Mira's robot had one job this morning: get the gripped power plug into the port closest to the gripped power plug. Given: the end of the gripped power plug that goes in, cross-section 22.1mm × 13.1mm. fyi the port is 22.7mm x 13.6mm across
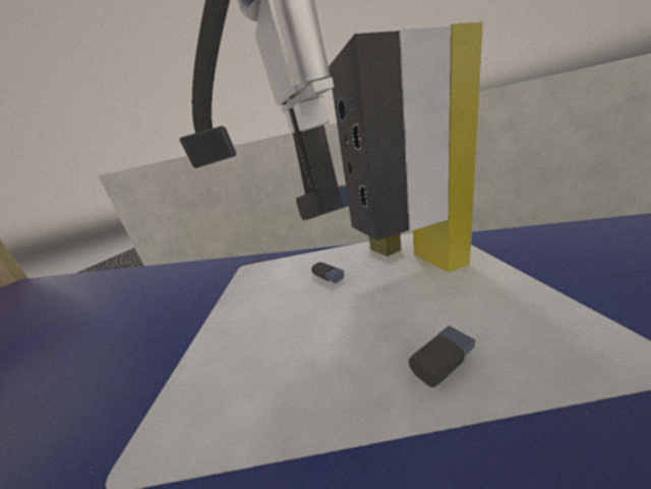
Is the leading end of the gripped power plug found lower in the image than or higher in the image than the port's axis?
Higher
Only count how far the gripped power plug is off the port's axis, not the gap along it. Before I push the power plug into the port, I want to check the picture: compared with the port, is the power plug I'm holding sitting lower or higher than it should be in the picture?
higher
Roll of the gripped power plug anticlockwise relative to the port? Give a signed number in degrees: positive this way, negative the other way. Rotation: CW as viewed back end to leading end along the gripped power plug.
-6
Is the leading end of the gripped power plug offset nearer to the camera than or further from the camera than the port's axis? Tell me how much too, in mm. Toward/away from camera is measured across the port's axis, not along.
Unclear from this view: somewhere between 6 mm nearer and 5 mm further. A closer look or another angle would help.
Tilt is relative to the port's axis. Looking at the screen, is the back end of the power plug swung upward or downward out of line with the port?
downward
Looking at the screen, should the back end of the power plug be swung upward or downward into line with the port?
upward
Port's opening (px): (362, 196)
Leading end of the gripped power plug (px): (344, 195)
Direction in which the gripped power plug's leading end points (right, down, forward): [0.91, -0.34, 0.25]
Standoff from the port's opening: 22 mm
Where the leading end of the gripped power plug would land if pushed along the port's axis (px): (363, 190)
